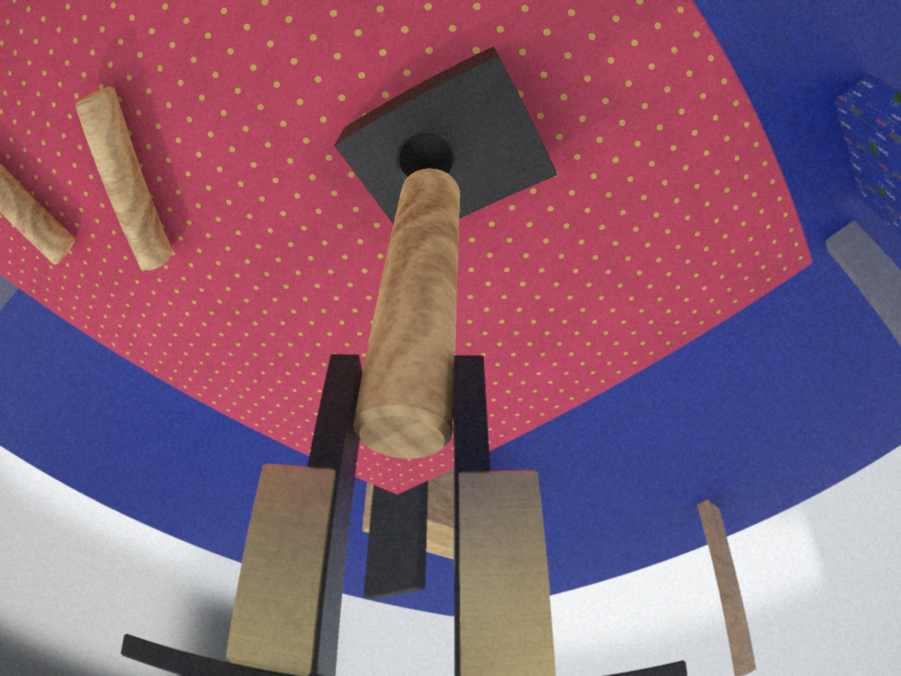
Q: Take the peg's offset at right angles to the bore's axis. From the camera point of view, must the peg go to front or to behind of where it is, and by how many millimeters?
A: To front, 4.0 mm
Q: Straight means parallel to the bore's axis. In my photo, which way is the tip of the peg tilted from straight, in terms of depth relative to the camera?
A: Toward the camera
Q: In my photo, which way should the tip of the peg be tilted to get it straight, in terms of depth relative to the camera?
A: Away from the camera
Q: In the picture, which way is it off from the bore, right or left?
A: right
